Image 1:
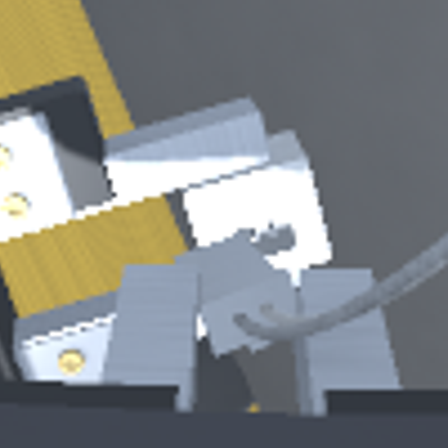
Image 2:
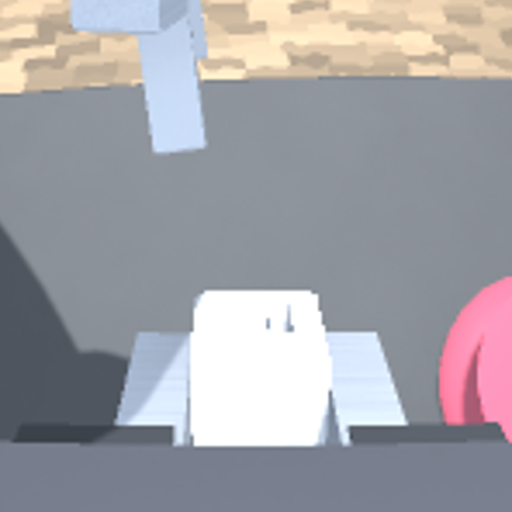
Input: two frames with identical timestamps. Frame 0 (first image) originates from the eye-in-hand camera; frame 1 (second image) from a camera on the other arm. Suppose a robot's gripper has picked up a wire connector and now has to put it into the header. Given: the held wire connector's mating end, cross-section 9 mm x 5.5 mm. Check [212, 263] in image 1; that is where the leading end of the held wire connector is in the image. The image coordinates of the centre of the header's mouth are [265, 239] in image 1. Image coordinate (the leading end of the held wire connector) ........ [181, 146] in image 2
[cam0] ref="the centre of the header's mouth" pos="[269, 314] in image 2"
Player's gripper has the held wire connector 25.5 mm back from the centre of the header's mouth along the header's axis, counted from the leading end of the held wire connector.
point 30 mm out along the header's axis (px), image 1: [297, 333]
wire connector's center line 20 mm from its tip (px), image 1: [251, 311]
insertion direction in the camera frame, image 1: [-0.10, -0.38, 0.92]
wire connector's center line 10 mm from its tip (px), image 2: [169, 57]
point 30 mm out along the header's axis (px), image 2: [273, 91]
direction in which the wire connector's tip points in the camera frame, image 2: [0.12, 0.93, 0.34]
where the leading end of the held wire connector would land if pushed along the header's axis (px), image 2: [187, 345]
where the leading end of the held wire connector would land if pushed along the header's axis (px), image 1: [197, 192]
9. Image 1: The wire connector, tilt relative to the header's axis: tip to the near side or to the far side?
far side
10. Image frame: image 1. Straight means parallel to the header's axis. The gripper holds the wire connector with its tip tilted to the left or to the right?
The tip is tilted to the left.
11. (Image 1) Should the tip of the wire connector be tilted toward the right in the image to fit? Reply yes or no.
yes
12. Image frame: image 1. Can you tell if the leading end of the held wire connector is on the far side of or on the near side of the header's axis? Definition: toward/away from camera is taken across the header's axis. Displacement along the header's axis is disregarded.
near side
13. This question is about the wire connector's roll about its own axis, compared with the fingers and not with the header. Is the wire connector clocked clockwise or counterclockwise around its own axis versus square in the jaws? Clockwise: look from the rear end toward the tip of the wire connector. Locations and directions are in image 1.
counterclockwise
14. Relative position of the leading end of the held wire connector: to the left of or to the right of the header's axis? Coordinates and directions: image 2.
left
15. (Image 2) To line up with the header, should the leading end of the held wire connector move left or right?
right
